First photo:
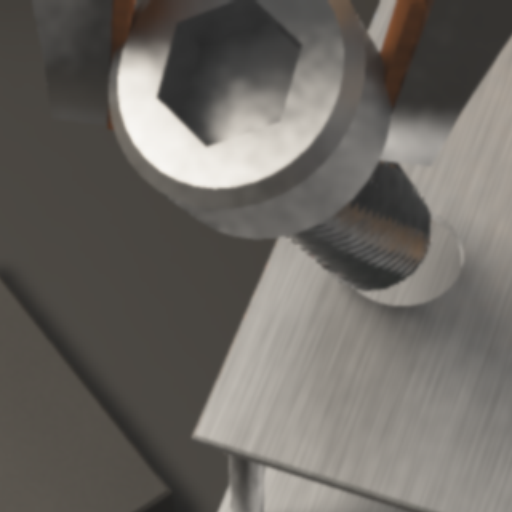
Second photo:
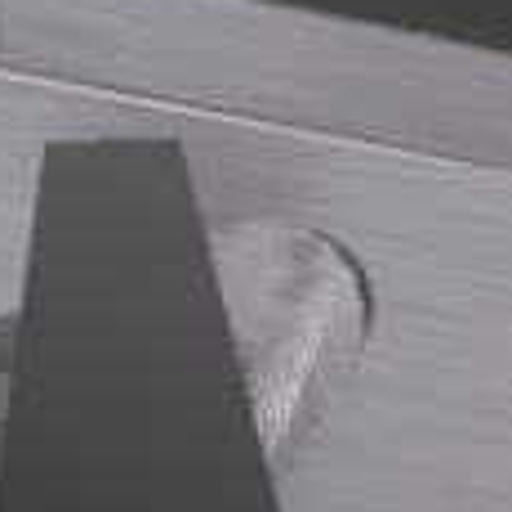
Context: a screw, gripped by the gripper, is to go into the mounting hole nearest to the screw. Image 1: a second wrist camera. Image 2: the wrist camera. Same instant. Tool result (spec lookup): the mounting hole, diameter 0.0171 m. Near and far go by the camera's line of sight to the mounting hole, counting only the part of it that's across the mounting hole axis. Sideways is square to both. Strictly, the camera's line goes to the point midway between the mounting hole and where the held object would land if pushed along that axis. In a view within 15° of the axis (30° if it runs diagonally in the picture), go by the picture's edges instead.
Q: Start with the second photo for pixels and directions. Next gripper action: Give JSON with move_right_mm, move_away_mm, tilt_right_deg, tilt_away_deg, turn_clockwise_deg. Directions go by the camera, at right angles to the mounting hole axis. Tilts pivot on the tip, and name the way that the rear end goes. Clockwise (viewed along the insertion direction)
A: {"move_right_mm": 0.3, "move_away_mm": 4.2, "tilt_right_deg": 16, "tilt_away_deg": 22, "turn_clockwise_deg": 0}
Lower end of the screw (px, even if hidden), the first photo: (374, 234)
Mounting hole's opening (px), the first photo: (400, 253)
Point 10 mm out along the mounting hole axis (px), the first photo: (406, 209)
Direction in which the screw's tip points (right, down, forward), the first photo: [0.35, 0.07, 0.93]
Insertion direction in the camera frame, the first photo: [0.08, 0.45, 0.89]
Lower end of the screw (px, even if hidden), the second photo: (272, 314)
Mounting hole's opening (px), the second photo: (277, 318)
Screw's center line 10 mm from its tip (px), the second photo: (244, 344)
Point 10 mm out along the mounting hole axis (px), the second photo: (301, 377)
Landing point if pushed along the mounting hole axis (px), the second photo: (258, 278)
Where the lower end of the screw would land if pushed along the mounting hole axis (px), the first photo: (371, 262)
